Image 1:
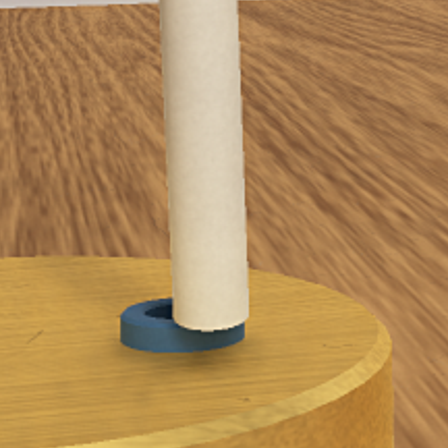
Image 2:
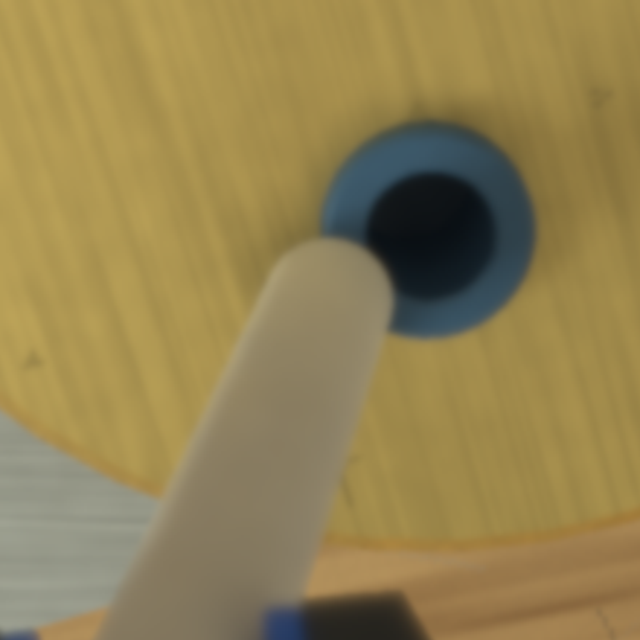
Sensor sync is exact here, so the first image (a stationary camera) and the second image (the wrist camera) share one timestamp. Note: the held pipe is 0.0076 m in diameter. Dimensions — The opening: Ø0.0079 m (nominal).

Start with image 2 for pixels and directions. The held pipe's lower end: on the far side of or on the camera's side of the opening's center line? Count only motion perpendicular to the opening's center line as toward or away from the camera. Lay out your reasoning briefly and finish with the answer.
Image 2: leading end at (329, 300), opening at (430, 237)
Image 1: leading end at (211, 315), opening at (182, 309)
Let g be the gap along the axis, d the offset away from image 2's camera, and s the offset to the right in image 2
s ≈ -6.9 mm
In image 2 it looks 1.2 mm out along the axis: 0.26 g + 0.96 d + 0.08 s = 1.2
In image 1 it looks -0.7 mm out along the axis: 0.98 g + 0.04 d + 0.22 s = -0.7
Solving: g = 0.8 mm, d = 1.6 mm
=> far side

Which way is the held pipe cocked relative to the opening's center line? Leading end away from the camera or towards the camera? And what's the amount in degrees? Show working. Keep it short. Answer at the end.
Leading end at (329, 300)
50 mm back along its center line: (210, 601)
If it were straight, that would be at (398, 605)
The difference has a component of 52.7 px towards the camera
At about 21.49 px/mm, that's 52.7 / 21.49 = 2.5 mm
Its back end leans asin(2.5 / 50) = 3° that way, so its leading end points away from the camera
=> 3 deg away

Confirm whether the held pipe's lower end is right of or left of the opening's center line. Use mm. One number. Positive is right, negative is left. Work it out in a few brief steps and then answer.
Leading end at (329, 300), opening at (430, 237)
Gap along the axis ≈ 0.8 mm
Pushed straight in, it lands at (328, 297)
Its miss has a component of 115.3 px left
Scale that way ≈ 16.68 px/mm
Offset = 115.3 / 16.68 = 6.9 mm
=> -6.9

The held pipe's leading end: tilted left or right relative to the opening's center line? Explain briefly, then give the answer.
Leading end at (329, 300)
50 mm back along its center line: (210, 601)
If it were straight, that would be at (398, 605)
The difference has a component of 178.3 px left
At about 23.02 px/mm, that's 178.3 / 23.02 = 7.7 mm
Its back end leans asin(7.7 / 50) = 9° that way, so its leading end points right
=> right
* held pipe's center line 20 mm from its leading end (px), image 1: (203, 124)
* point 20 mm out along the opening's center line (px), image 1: (177, 118)
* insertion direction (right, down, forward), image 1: [0.02, 1.00, 0.05]
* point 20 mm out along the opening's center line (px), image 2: (466, 328)
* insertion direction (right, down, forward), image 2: [-0.04, -0.40, 0.92]
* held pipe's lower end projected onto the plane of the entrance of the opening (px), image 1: (211, 323)
